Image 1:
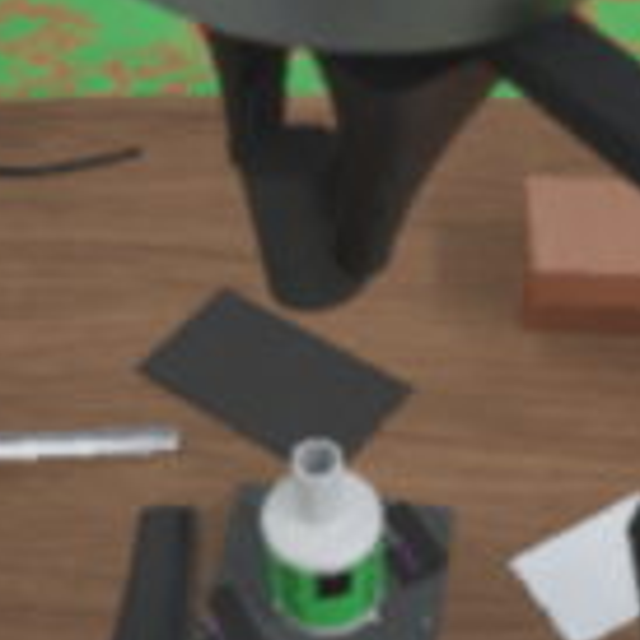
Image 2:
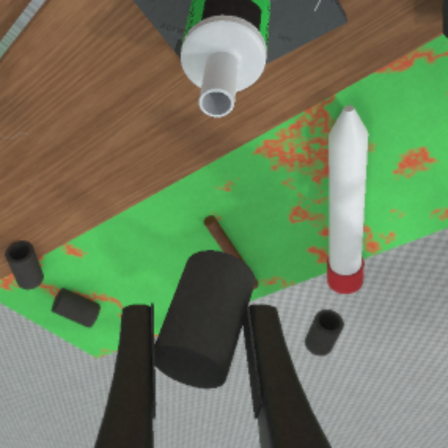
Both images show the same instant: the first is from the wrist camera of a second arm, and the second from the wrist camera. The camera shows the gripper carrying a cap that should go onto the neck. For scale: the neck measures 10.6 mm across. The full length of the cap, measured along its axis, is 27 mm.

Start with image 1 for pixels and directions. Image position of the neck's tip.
[317, 459]
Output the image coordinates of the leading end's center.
[318, 282]
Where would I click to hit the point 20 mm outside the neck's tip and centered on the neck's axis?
[312, 401]
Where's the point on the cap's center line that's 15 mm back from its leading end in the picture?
[302, 210]
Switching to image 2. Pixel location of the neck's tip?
[216, 103]
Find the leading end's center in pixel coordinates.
[220, 272]
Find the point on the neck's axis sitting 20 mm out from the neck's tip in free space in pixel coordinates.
[209, 149]
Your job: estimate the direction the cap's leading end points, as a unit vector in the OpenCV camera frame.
[0.34, -0.75, 0.57]
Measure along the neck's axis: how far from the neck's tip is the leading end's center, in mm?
61 mm
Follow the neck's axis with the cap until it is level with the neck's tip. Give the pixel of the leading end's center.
[238, 110]
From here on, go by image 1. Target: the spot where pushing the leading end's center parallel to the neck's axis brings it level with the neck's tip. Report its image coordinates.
[331, 483]
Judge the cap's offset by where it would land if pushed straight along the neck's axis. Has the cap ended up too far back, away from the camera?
No
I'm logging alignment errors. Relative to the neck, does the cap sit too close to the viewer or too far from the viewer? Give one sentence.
It sits too close to the viewer.
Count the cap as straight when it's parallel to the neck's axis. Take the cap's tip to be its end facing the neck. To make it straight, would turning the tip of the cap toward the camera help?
No
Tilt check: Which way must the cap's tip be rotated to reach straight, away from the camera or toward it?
The tip must be rotated 8° away from the camera.
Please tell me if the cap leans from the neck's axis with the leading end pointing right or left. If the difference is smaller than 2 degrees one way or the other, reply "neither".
right
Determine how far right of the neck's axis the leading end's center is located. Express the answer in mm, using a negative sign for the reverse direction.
3
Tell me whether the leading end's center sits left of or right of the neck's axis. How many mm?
3 mm right
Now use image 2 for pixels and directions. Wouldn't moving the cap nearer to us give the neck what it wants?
Yes
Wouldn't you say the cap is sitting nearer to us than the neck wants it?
No
